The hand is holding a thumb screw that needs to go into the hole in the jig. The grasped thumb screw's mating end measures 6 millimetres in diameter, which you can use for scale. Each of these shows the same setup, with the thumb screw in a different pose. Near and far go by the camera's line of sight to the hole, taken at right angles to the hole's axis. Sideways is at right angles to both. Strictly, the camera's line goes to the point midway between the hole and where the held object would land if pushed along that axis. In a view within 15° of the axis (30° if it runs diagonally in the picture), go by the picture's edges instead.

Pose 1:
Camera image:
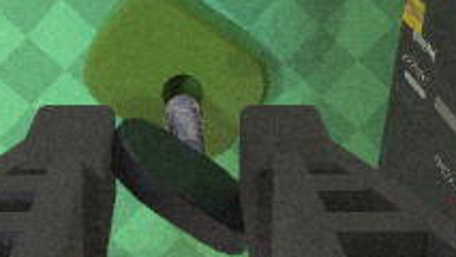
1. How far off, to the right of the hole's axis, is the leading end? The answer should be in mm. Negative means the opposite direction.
0.0
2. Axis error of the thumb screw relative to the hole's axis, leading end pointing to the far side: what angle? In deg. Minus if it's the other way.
0.0
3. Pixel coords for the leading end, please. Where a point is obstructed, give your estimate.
(183, 112)
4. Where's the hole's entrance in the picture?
(183, 94)
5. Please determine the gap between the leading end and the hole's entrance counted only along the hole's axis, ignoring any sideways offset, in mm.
7.6 mm

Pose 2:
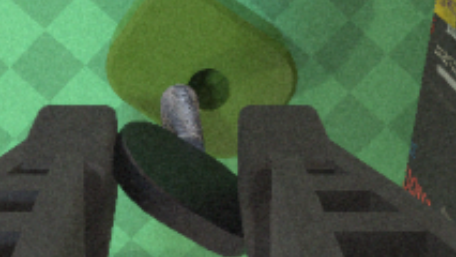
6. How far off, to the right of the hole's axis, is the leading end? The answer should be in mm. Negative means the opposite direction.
-4.8
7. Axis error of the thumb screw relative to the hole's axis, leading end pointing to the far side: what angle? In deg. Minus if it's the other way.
-6.3
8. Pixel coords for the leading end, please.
(179, 100)
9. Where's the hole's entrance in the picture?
(208, 89)
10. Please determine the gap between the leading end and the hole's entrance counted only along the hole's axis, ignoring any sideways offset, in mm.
3.2 mm

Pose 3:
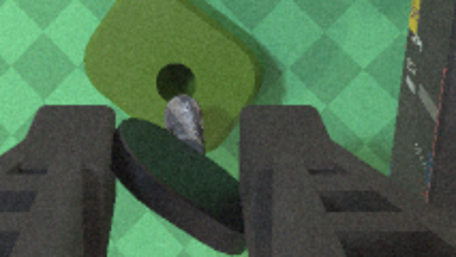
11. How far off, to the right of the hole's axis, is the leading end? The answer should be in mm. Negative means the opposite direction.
3.0
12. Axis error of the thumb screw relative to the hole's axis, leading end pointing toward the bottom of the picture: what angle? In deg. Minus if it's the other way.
-9.9
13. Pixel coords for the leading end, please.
(183, 112)
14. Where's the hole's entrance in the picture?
(175, 83)
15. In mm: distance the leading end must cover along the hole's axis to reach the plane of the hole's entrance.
Unclear when looking along the axis: probably 5 to 20 mm. A side view would help.

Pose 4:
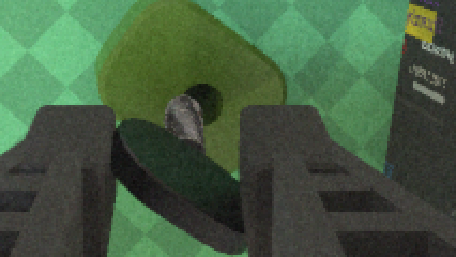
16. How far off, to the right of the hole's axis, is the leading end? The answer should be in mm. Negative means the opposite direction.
-3.1
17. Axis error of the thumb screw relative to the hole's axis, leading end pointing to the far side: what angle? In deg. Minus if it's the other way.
-1.5
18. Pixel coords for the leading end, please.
(183, 112)
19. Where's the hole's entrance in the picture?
(201, 104)
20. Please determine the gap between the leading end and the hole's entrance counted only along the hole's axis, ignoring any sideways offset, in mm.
2.4 mm

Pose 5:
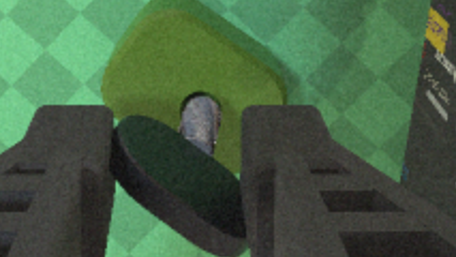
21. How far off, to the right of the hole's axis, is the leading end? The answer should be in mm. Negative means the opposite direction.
0.4
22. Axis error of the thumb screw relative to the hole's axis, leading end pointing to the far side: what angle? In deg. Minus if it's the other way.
0.3
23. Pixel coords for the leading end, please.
(203, 113)
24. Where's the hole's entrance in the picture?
(200, 111)
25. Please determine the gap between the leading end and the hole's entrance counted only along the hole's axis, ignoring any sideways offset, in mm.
6.3 mm
